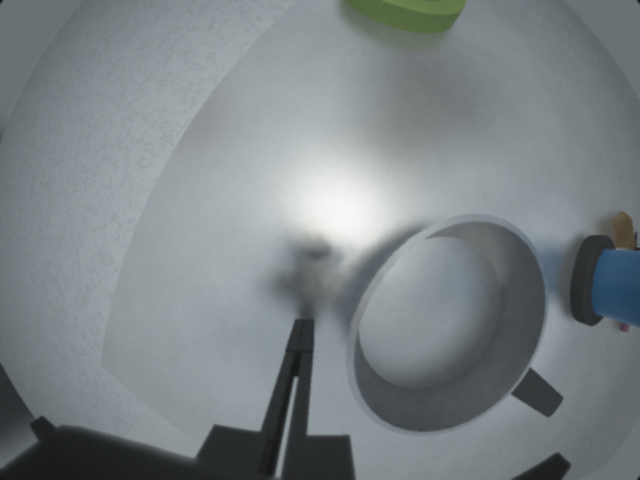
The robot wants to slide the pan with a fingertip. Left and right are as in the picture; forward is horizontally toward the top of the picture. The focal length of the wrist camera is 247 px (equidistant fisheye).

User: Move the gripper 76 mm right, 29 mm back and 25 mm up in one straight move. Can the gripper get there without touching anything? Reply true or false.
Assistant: false
